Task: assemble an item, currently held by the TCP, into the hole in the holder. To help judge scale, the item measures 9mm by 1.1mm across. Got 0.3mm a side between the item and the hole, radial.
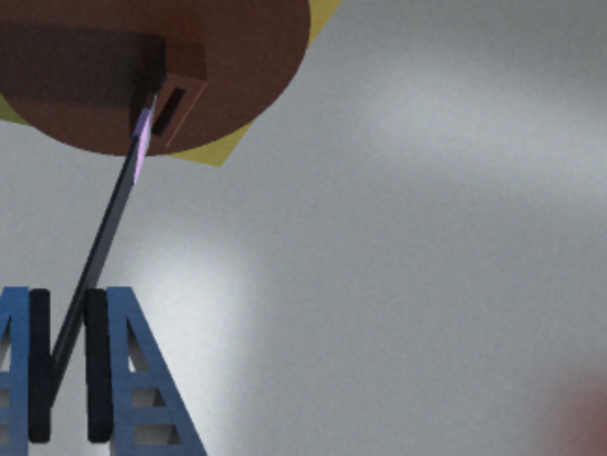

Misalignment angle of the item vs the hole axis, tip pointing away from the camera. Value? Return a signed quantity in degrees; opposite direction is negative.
+14
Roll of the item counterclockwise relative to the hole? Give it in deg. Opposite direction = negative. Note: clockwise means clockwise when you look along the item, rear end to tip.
+16
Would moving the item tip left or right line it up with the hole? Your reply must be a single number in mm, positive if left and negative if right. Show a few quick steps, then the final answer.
Tip at (148, 119), hole at (166, 113)
Gap along the axis ≈ 1.1 mm
Pushed straight in, it lands at (148, 113)
Its miss has a component of 18.1 px left
Scale that way ≈ 7.03 px/mm
Offset = 18.1 / 7.03 = 2.6 mm
Answer: -2.6
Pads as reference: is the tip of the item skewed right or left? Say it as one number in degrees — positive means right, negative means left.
+17
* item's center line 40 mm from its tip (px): (73, 323)
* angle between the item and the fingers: 19°
